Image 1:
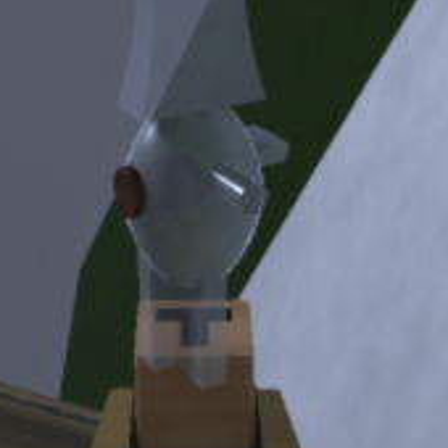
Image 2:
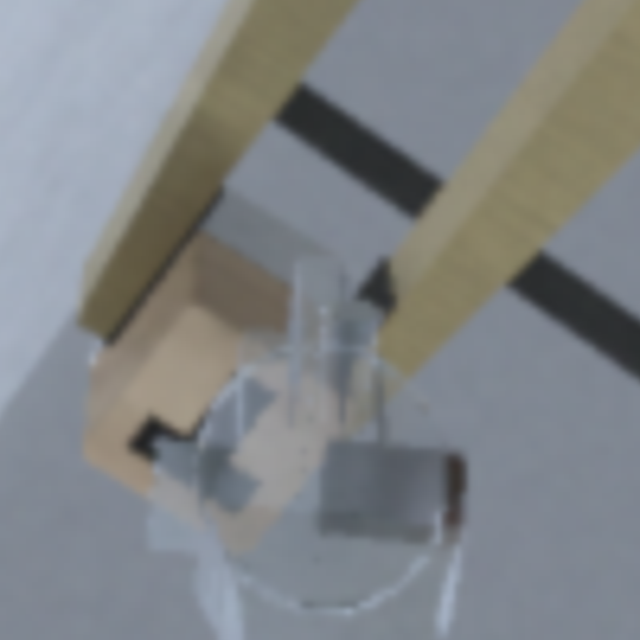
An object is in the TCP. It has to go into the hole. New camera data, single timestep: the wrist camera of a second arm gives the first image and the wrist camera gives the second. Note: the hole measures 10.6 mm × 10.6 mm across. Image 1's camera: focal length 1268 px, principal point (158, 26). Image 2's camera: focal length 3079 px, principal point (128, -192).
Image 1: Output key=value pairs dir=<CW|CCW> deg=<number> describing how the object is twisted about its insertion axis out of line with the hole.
dir=CCW deg=28
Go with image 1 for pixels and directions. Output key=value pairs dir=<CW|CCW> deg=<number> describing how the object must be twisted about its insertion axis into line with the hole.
dir=CW deg=28
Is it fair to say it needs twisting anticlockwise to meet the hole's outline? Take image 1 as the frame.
No
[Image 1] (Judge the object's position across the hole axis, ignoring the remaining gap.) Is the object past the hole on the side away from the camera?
No
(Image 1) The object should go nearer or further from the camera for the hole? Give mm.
Further, 12.8 mm.
